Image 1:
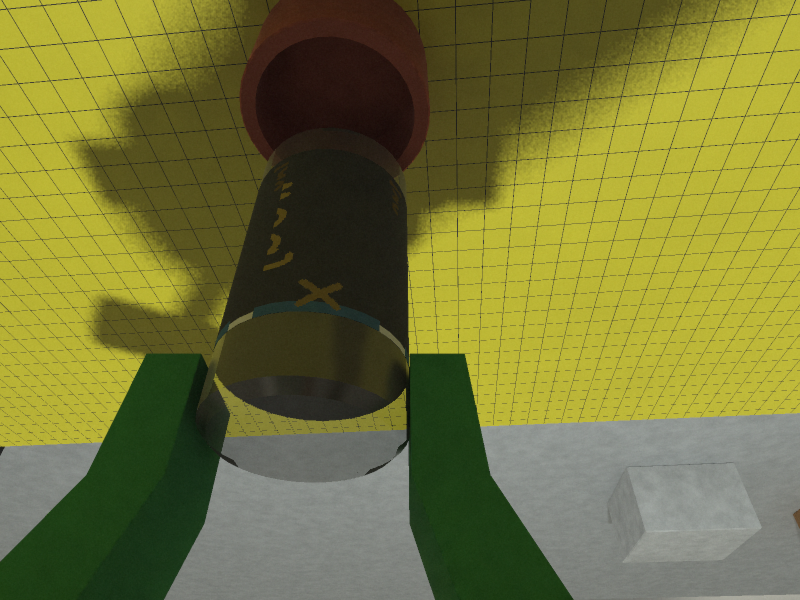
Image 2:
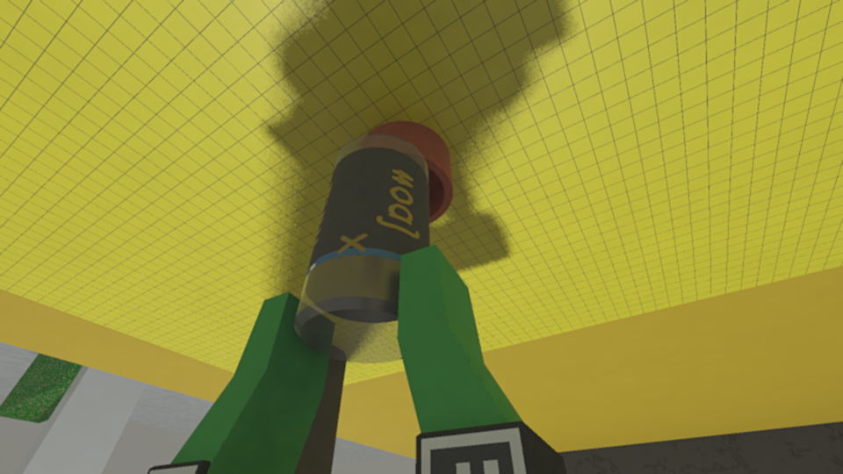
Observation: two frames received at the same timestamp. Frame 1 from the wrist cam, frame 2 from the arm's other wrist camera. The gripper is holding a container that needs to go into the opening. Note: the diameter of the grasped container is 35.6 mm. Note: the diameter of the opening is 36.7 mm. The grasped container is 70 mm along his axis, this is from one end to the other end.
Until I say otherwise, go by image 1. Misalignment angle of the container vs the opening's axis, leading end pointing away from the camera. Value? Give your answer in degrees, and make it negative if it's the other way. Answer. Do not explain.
0
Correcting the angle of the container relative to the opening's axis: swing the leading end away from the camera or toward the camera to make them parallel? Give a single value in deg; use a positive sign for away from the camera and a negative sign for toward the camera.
0
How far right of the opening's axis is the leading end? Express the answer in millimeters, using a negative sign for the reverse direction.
2.4
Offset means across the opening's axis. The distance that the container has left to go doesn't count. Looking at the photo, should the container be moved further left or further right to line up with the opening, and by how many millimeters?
Further left, 2.4 mm
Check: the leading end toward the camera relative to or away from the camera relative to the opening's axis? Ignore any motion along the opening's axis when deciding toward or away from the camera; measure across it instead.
Away
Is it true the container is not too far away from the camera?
No
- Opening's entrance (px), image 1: (335, 117)
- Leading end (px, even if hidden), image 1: (336, 186)
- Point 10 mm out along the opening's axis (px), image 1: (332, 141)
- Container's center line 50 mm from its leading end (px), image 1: (315, 346)
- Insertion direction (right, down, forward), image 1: [0.00, -0.75, 0.66]
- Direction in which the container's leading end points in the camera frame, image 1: [0.00, -0.75, 0.66]
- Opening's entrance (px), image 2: (402, 195)
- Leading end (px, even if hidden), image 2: (382, 170)
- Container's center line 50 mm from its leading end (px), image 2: (370, 275)
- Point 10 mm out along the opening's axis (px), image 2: (401, 211)
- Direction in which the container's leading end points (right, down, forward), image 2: [0.00, -0.75, 0.66]
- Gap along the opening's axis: 3.1 mm
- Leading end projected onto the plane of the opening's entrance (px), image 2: (383, 165)
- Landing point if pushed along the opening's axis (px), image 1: (337, 179)
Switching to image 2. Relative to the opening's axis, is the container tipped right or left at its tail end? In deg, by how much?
0°
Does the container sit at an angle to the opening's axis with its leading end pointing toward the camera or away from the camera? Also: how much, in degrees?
0°
